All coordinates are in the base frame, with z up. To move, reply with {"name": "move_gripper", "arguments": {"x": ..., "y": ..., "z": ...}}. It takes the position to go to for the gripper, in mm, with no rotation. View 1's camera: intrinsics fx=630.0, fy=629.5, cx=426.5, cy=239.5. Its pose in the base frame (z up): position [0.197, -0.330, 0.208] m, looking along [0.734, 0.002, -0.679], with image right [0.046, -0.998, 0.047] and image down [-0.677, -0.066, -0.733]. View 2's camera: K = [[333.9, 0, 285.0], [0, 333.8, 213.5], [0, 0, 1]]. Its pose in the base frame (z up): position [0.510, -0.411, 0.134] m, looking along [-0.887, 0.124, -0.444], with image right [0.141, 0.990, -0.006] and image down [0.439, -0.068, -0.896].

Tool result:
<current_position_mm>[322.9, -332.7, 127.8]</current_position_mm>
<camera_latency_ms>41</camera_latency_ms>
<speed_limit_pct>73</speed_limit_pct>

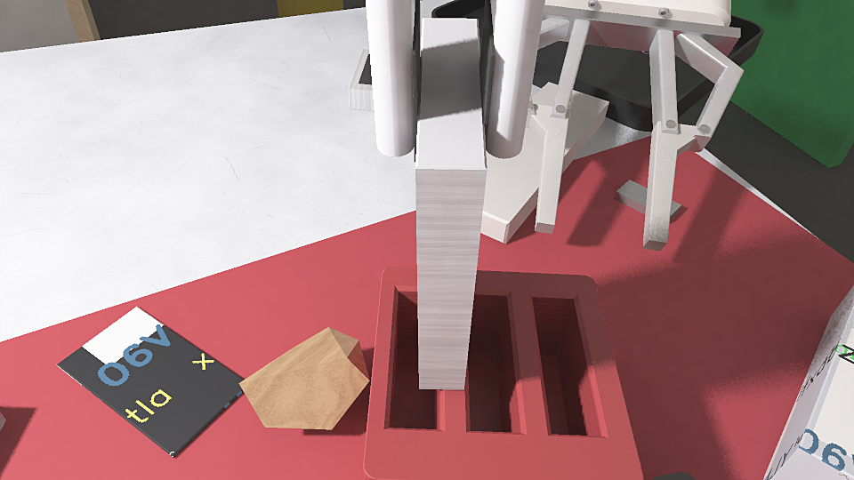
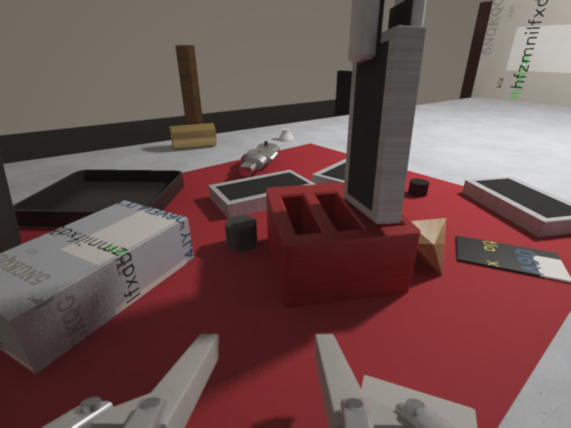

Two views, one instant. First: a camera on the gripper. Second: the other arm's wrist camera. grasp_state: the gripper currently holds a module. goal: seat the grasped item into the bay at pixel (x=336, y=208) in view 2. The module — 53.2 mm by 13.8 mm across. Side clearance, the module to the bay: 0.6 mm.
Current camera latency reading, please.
41 ms
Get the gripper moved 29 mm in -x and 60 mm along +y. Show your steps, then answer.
Now at [322.9, -332.7, 127.8]
Move by [-29.0, 60.0, 0.0]
x: 322.9 - 29.0 = 293.9
y: -332.7 + 60.0 = -272.7
z: 127.8 + 0.0 = 127.8
Final answer: {"name": "move_gripper", "arguments": {"x": 293.9, "y": -272.7, "z": 127.8}}
